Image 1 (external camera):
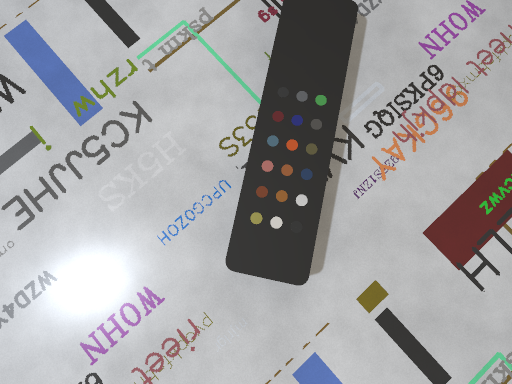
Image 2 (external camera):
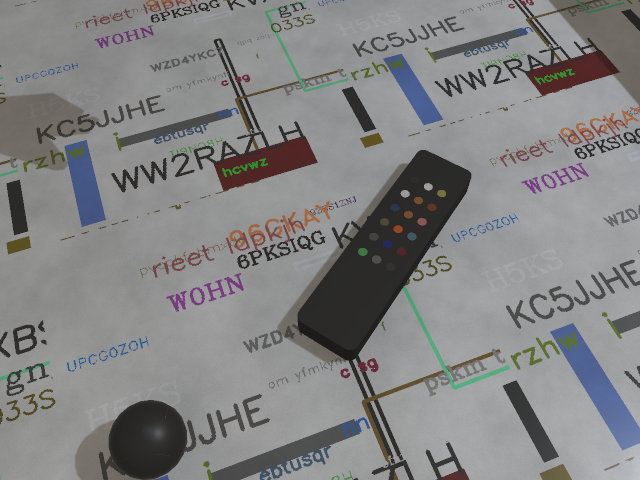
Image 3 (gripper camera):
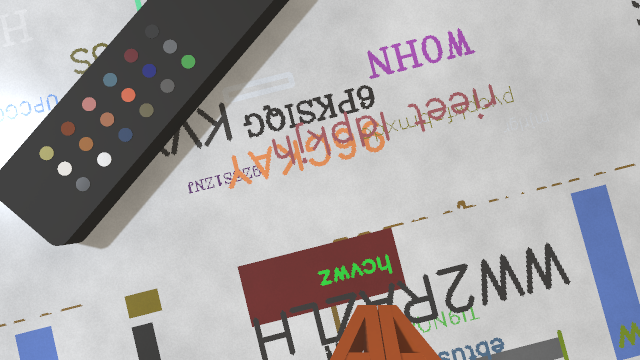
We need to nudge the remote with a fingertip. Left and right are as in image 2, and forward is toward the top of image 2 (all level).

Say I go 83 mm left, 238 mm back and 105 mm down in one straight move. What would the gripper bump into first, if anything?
Nothing
